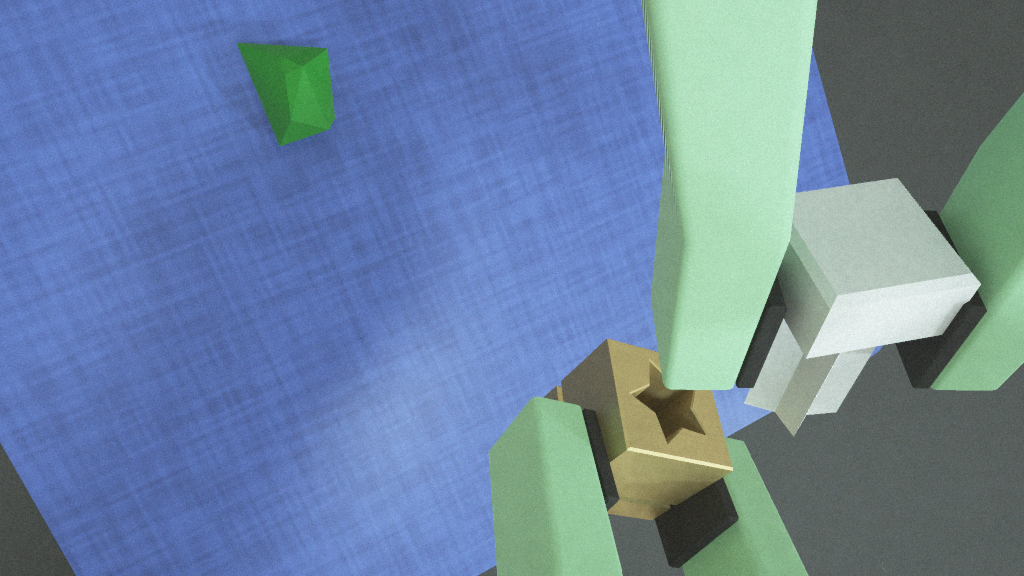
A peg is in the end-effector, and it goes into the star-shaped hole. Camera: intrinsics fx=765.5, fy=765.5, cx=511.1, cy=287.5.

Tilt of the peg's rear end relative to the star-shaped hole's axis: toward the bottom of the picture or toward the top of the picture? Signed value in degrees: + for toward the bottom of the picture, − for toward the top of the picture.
-18
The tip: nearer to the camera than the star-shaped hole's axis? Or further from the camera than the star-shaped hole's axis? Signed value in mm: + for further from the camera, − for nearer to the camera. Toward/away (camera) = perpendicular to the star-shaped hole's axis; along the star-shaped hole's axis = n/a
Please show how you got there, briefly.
Tip at [788, 395], star-shaped hole at [670, 402]
Gap along the axis ≈ 14.4 mm
Pushed straight in, it lands at [725, 436]
Its miss has a component of 23.7 px further from the camera
Scale that way ≈ 3.81 px/mm
Offset = 23.7 / 3.81 = 6.2 mm
So: 6.2
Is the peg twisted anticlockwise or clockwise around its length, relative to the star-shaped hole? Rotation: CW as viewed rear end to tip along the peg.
Anticlockwise
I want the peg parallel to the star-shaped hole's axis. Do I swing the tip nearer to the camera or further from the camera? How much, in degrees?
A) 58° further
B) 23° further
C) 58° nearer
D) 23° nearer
D
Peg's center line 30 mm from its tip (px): [853, 264]
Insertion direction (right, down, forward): [-0.48, 0.57, 0.67]
